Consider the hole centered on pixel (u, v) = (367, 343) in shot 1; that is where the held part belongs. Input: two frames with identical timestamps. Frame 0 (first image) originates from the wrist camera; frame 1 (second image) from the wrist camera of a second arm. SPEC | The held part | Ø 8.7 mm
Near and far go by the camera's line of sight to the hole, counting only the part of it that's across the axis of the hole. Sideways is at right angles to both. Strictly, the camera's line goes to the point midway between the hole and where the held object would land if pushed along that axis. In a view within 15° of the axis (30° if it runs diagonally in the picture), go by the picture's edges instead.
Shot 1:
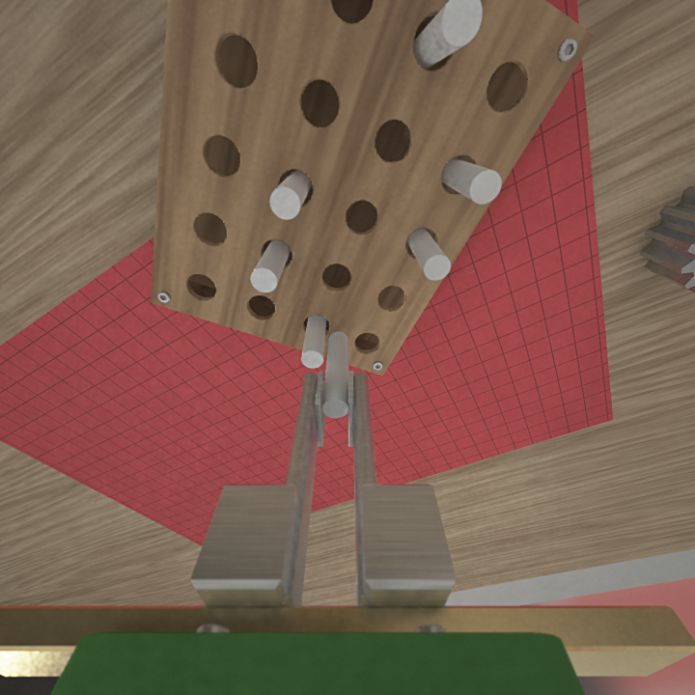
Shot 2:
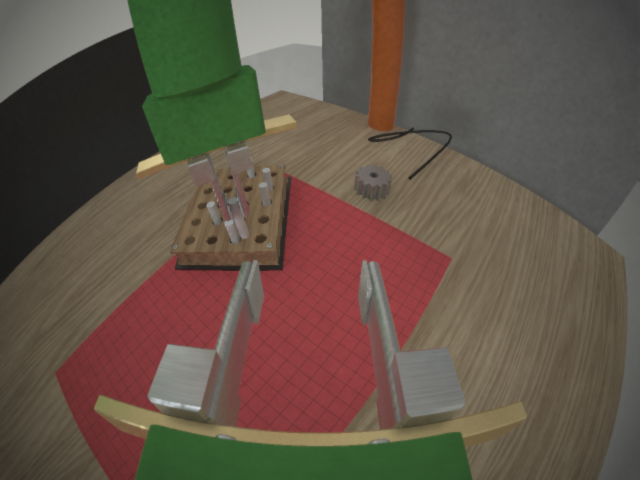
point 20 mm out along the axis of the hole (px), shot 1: (370, 370)
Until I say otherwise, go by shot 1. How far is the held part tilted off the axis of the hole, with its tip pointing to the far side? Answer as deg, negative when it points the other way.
2
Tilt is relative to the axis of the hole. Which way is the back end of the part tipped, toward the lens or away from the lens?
Toward the lens
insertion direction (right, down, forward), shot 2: [0.02, 0.63, 0.77]
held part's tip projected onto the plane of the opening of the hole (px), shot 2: (245, 238)
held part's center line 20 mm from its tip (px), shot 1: (337, 365)
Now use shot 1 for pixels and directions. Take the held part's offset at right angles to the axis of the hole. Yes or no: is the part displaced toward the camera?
Yes
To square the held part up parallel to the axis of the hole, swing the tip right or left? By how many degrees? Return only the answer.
1° left
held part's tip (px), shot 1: (338, 338)
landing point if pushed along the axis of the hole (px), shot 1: (338, 333)
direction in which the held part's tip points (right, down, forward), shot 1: [0.00, -0.55, 0.84]
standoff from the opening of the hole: 4 mm
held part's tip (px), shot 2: (244, 235)
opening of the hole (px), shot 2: (260, 238)
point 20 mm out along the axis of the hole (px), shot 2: (256, 224)
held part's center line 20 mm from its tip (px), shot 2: (239, 221)
